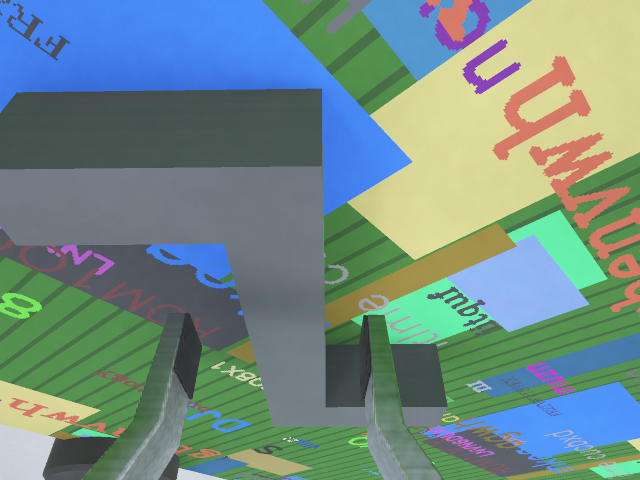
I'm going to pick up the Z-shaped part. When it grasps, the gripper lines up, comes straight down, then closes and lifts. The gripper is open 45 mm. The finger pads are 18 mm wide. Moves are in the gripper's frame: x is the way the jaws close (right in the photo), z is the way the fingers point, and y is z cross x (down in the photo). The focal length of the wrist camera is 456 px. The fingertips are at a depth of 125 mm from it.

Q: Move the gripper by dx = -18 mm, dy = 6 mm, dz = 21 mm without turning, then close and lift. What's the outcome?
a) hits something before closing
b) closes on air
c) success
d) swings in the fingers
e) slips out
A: a

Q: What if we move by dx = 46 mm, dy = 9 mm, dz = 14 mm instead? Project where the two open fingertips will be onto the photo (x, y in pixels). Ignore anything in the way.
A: (359, 306) and (504, 308)

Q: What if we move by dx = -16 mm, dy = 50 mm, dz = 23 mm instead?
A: (191, 341) and (306, 342)

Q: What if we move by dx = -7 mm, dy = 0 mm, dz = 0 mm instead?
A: (170, 330) and (334, 331)

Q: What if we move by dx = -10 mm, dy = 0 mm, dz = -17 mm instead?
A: (143, 392) and (324, 393)
